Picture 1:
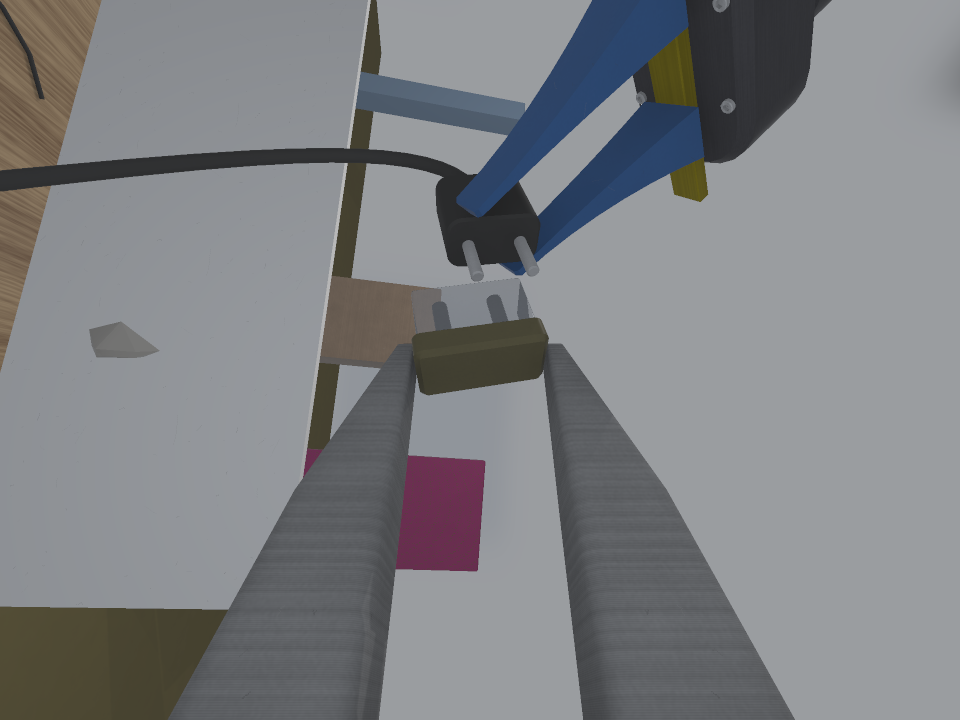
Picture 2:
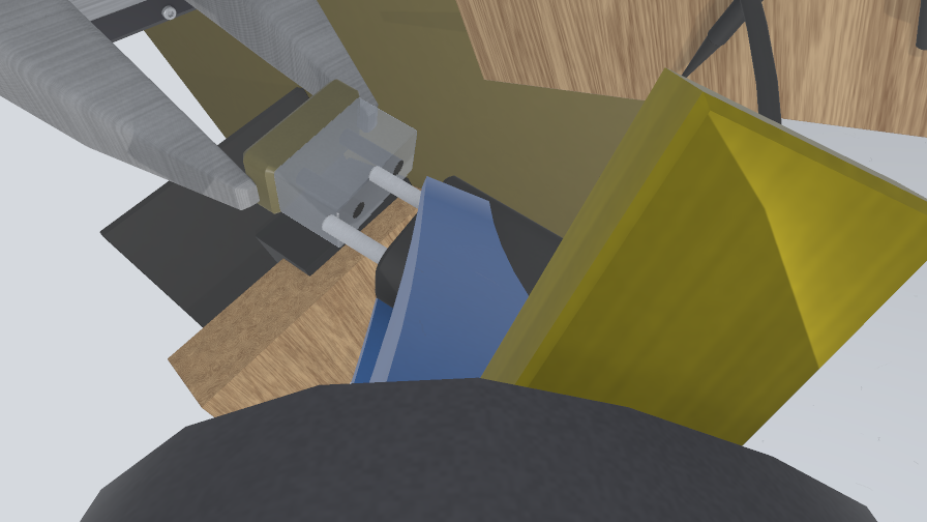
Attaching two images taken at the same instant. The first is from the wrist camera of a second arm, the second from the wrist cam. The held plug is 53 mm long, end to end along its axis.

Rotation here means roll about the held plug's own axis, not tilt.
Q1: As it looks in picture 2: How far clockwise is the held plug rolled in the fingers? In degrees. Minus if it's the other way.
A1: -32
